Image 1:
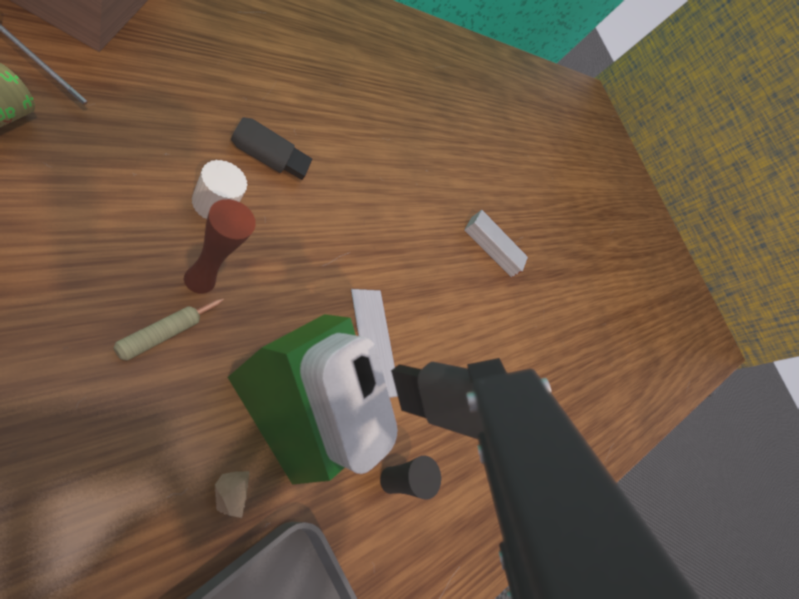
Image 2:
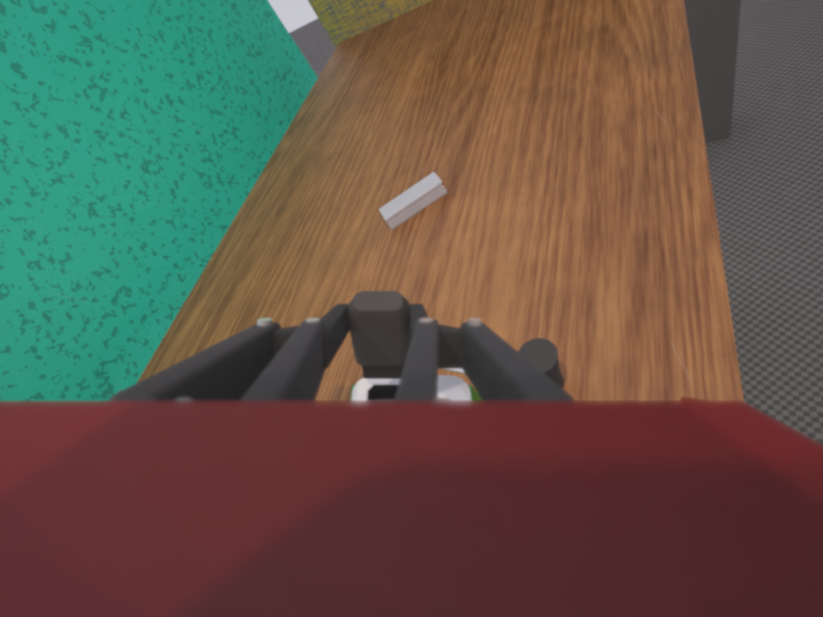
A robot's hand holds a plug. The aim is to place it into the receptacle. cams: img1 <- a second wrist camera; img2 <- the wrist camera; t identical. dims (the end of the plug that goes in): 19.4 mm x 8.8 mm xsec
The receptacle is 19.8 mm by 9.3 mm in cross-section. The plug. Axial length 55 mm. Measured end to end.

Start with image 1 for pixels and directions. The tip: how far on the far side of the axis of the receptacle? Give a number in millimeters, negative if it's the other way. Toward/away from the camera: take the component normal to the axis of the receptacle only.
-0.1

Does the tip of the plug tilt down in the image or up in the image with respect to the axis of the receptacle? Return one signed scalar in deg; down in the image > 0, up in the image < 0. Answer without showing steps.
0.0

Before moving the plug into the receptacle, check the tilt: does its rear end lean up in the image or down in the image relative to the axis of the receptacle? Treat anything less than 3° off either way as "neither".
neither

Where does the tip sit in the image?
(402, 385)

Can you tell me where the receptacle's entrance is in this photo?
(365, 375)

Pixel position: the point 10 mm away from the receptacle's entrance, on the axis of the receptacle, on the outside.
(381, 379)

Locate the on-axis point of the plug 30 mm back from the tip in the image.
(462, 401)

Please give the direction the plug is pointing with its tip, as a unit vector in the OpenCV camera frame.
[-0.73, -0.06, 0.68]

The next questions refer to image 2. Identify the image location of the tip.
(384, 371)

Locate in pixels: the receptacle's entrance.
(386, 392)

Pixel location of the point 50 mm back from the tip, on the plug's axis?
(378, 307)

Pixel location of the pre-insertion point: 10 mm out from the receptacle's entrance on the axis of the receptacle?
(385, 383)

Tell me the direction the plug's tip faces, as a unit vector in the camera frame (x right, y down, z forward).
[0.00, 0.61, 0.79]

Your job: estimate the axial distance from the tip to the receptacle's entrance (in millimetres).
22.9 mm

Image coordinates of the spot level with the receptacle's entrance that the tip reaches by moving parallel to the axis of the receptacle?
(386, 392)

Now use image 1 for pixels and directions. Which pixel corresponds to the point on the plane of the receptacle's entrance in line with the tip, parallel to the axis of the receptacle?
(365, 375)

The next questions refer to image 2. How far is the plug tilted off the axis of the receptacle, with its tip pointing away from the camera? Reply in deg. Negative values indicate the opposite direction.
0.0
